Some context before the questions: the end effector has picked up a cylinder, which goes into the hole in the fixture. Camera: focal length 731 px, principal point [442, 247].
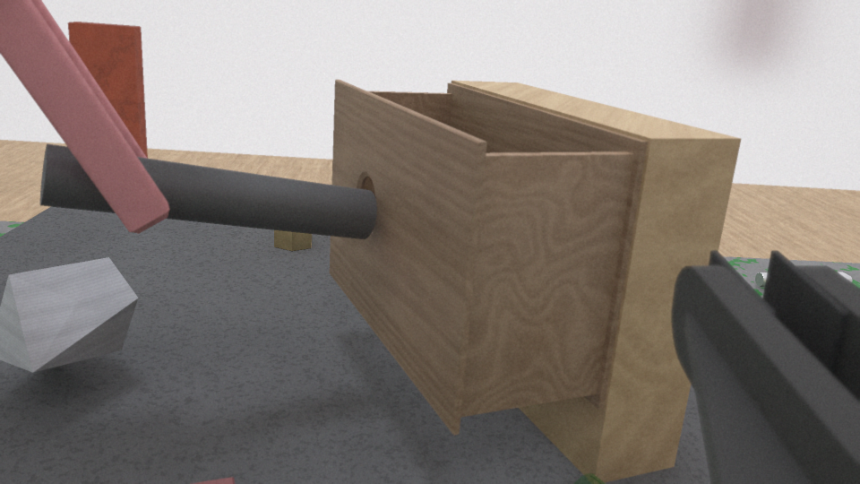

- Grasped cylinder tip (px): [365, 214]
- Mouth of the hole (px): [365, 204]
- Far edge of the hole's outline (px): [357, 204]
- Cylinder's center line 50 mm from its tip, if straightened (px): [196, 222]
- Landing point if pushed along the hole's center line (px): [374, 214]
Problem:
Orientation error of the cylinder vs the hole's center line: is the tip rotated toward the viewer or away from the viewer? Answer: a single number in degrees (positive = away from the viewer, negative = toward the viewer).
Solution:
+7.7
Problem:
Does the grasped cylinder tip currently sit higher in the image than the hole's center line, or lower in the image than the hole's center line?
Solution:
Lower
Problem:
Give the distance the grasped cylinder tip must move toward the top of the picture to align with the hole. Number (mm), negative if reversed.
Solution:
+3
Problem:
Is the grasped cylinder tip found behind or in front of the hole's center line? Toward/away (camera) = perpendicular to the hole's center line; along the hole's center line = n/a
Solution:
In front
